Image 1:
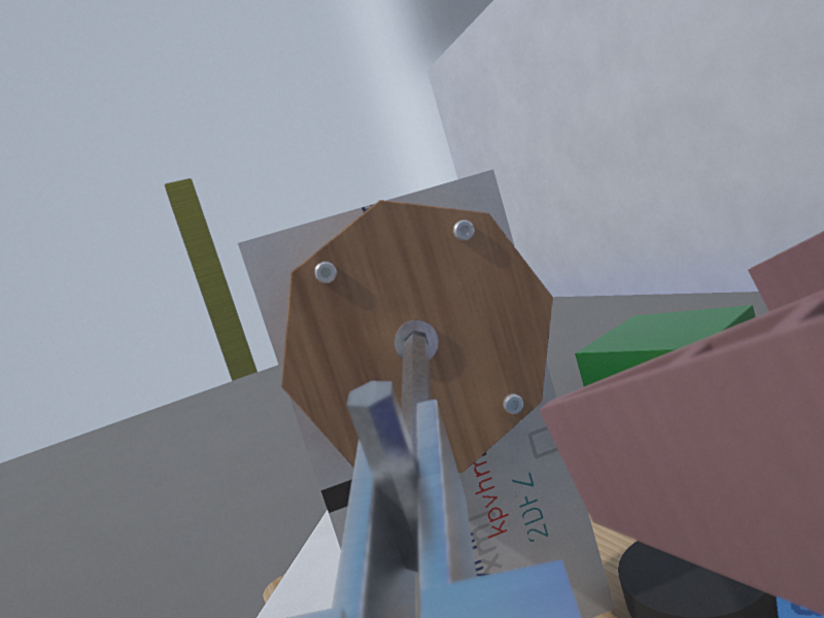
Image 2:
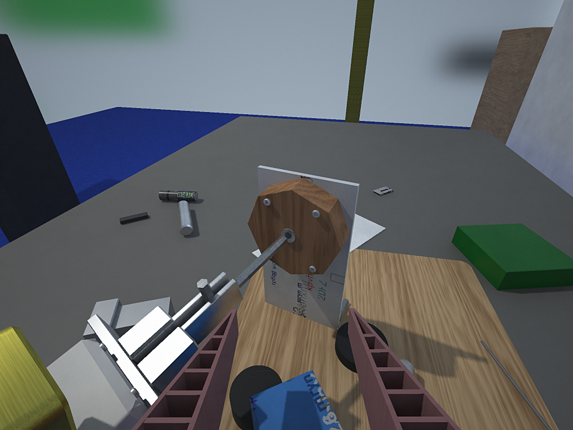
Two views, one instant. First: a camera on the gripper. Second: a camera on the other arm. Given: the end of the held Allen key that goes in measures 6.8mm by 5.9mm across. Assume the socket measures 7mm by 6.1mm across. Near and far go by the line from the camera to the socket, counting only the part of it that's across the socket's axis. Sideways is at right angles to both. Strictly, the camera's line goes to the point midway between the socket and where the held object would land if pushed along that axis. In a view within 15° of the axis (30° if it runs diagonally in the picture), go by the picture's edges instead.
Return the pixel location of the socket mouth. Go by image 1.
[416, 342]
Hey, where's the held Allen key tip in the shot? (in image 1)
[415, 344]
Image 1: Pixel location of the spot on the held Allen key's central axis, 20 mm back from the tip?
[416, 379]
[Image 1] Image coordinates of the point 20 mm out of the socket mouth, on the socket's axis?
[432, 352]
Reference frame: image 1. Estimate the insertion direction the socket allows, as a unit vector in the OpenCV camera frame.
[-0.17, -0.07, 0.98]
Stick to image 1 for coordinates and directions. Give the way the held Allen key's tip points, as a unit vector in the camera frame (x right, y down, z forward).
[0.00, -0.34, 0.94]
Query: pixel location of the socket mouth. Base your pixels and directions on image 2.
[288, 235]
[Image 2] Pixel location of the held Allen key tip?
[284, 238]
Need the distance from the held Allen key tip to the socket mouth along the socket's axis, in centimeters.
0.4 cm
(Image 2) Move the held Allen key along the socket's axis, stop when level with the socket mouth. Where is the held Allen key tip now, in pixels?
[286, 235]
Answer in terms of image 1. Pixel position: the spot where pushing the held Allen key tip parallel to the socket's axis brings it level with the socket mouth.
[413, 343]
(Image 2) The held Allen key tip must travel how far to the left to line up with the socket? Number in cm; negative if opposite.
-0.1
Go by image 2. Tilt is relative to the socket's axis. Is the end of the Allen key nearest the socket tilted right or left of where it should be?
right
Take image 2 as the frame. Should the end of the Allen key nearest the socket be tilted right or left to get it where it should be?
left
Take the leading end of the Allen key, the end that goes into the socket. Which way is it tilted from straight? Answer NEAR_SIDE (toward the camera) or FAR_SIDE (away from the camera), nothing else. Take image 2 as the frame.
NEAR_SIDE
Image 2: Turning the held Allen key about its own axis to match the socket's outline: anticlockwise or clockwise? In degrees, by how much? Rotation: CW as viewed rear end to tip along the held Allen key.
0°
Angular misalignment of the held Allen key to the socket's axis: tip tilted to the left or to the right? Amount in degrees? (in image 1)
right, 10°
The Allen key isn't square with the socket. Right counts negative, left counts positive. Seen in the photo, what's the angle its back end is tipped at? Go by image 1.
10°
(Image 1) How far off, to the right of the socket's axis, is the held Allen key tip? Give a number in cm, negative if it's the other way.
-0.1
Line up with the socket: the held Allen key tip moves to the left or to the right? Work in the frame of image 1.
right
